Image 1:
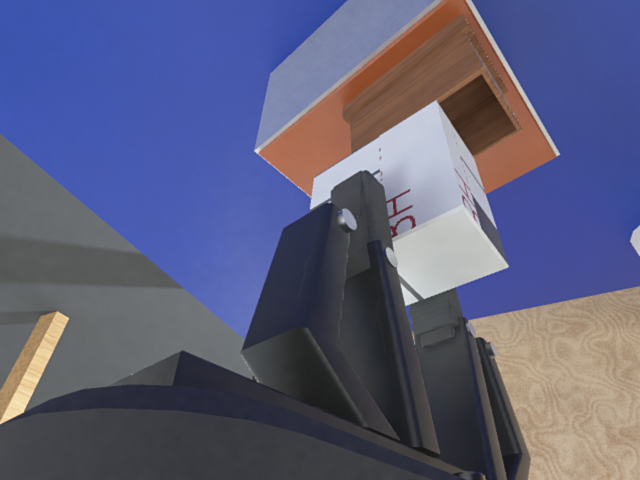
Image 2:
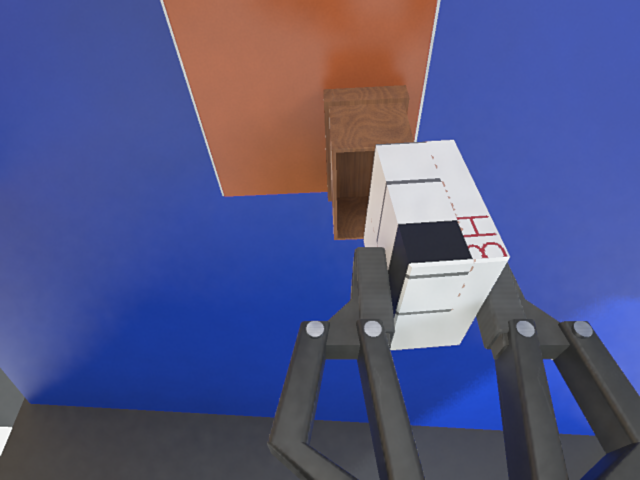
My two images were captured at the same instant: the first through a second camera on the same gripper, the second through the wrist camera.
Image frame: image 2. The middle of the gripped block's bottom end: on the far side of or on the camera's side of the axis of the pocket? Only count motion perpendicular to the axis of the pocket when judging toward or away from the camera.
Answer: camera's side

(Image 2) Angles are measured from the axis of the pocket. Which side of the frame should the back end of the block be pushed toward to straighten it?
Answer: Left

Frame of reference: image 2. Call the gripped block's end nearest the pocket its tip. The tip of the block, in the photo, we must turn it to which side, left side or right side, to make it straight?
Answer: right

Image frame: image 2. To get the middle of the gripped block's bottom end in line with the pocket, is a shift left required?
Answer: yes

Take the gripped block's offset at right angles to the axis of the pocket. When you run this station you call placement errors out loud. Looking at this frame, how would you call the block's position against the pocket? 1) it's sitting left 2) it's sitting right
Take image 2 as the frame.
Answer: 2

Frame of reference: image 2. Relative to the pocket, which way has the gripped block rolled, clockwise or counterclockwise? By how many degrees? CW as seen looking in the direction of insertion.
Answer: 2° clockwise

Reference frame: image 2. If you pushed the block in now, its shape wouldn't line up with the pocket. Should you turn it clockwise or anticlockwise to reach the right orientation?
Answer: Turn it anticlockwise.
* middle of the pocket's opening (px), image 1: [434, 144]
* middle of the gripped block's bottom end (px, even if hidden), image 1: [390, 166]
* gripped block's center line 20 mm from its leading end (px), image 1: [394, 204]
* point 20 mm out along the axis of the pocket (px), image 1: [444, 180]
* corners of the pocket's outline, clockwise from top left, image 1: [357, 158], [481, 73], [517, 129], [398, 199]
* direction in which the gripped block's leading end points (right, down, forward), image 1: [0.07, -0.71, 0.70]
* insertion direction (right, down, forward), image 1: [0.02, -0.74, 0.67]
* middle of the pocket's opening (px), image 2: [369, 198]
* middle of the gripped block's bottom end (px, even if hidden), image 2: [403, 194]
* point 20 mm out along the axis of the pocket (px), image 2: [374, 236]
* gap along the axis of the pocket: 11 mm
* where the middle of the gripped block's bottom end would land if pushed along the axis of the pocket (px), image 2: [398, 173]
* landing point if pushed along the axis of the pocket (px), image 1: [387, 146]
